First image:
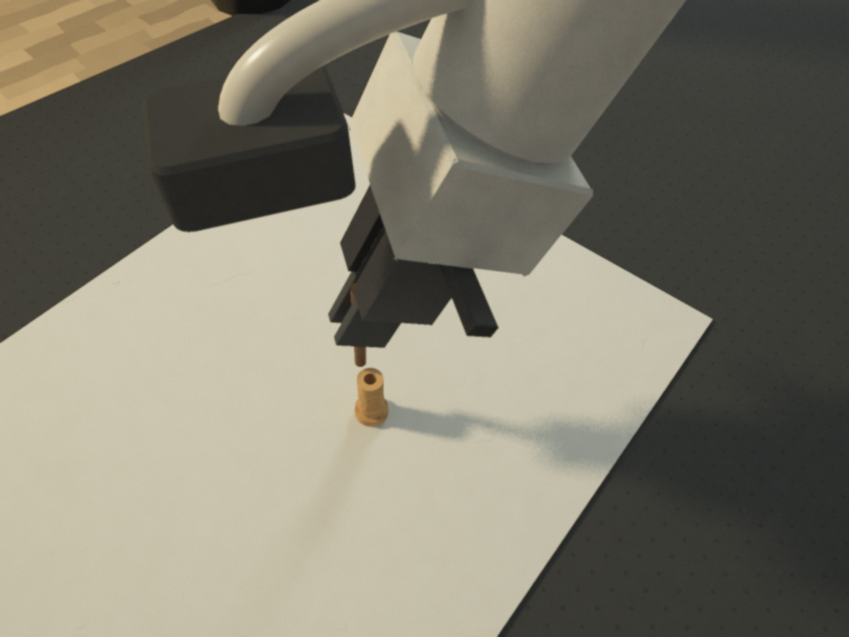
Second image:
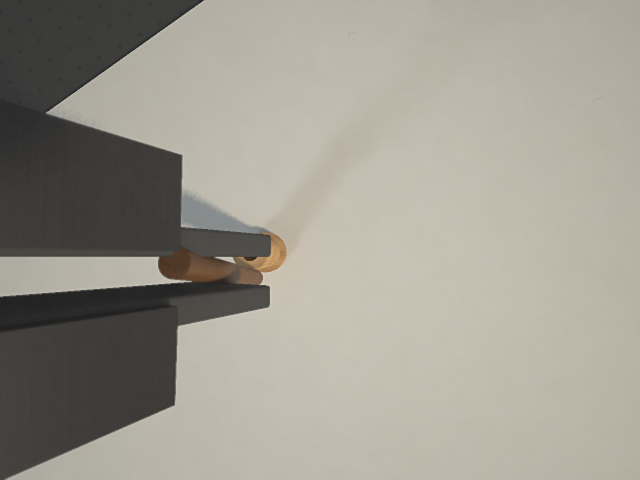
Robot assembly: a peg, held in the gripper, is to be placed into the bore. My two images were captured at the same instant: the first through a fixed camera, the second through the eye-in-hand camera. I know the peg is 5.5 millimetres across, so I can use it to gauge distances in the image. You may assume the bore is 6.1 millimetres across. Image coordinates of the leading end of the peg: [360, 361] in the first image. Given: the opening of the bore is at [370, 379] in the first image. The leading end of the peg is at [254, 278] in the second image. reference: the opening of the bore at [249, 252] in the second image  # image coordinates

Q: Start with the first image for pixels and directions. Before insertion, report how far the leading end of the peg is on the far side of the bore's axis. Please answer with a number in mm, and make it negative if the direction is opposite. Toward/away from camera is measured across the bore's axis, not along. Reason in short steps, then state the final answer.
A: The first image: leading end at [360, 361], bore at [370, 379]
The second image: leading end at [254, 278], bore at [249, 252]
Let g be the gap along the axis, d the offset away from the first image's camera, and s the offset to the right in the first image
s ≈ -3.9 mm
In the first image it looks 8.0 mm out along the axis: 0.52 g + 0.85 d + 0.01 s = 8.0
In the second image it looks 8.5 mm across the axis (down is positive): 0.98 d - 0.18 s = 8.5
Solving: g = 2.5 mm, d = 8.0 mm
Answer: 8.0
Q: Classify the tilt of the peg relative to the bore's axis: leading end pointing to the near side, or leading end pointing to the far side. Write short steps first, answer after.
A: Leading end at [360, 361]
10 mm back along its center line: [360, 351]
If it were straight, that would be at [359, 349]
The difference has a component of 2.0 px to the near side
At about 1.88 px/mm, that's 2.0 / 1.88 = 1.1 mm
Its rear end leans asin(1.1 / 10) = 6° that way, so its leading end points to the far side
Answer: far side
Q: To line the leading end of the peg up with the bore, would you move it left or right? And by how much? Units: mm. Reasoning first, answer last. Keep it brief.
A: Leading end at [360, 361], bore at [370, 379]
Gap along the axis ≈ 2.5 mm
Pushed straight in, it lands at [360, 364]
Its miss has a component of 8.6 px left
Scale that way ≈ 2.22 px/mm
Offset = 8.6 / 2.22 = 3.9 mm
Answer: 3.9 mm right
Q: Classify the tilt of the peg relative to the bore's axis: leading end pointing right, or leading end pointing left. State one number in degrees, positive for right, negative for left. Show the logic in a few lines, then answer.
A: Leading end at [360, 361]
10 mm back along its center line: [360, 351]
If it were straight, that would be at [359, 349]
The difference has a component of 0.3 px right
At about 2.28 px/mm, that's 0.3 / 2.28 = 0.1 mm
Its rear end leans asin(0.1 / 10) = 1° that way, so its leading end points left
Answer: -1
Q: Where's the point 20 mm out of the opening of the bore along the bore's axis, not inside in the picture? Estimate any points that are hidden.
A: [368, 354]
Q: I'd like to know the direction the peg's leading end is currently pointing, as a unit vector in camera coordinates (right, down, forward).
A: [-0.06, 0.51, 0.86]
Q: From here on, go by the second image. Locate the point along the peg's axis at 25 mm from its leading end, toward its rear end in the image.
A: [233, 274]
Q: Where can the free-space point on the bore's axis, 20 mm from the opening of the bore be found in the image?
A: [232, 251]
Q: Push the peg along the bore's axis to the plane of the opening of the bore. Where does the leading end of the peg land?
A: [256, 277]
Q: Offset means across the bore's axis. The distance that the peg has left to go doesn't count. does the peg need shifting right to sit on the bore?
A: no
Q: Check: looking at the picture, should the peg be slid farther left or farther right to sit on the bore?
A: Farther left
